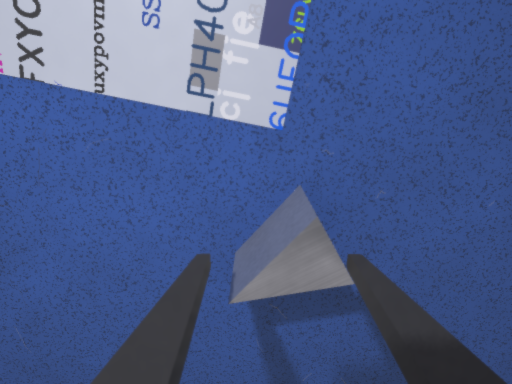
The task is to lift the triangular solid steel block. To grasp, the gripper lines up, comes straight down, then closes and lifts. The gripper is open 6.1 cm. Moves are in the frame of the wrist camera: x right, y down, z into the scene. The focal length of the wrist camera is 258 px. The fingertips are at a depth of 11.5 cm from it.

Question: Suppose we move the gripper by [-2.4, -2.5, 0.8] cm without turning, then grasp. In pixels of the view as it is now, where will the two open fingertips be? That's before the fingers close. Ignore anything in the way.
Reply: [163, 203] and [291, 203]

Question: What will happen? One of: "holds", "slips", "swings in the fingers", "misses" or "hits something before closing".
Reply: hits something before closing

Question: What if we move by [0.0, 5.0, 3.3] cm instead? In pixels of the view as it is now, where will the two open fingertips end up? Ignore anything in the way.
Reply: [220, 331] and [326, 332]

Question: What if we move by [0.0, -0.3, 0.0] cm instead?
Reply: [210, 252] and [347, 253]

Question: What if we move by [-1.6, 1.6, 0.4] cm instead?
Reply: [176, 292] and [308, 292]
